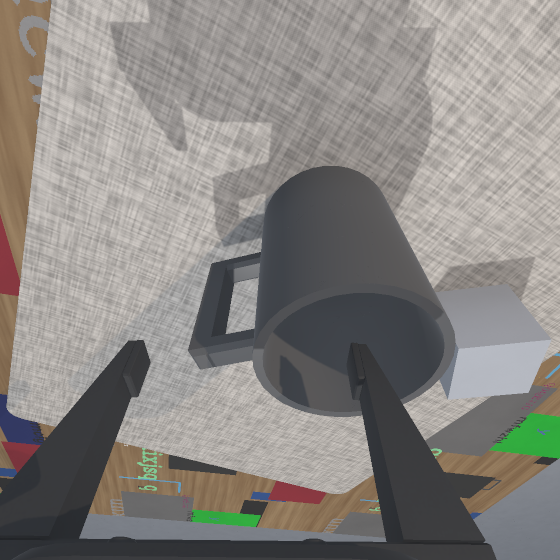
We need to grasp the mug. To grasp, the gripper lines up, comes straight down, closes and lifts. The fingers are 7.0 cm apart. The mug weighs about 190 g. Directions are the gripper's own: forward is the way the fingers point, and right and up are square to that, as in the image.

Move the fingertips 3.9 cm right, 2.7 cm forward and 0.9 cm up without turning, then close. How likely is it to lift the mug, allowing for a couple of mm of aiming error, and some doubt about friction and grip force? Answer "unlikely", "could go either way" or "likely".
could go either way

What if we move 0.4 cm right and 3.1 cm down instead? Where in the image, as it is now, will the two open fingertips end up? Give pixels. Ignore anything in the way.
[174, 402] and [348, 405]

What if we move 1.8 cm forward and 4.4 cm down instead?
[178, 385] and [330, 387]

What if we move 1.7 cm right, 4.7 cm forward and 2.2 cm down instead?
[220, 308] and [363, 310]

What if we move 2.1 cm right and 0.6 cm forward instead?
[211, 339] and [404, 341]

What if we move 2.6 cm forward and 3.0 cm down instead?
[178, 351] and [331, 353]

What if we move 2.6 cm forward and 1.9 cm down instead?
[174, 335] and [334, 337]
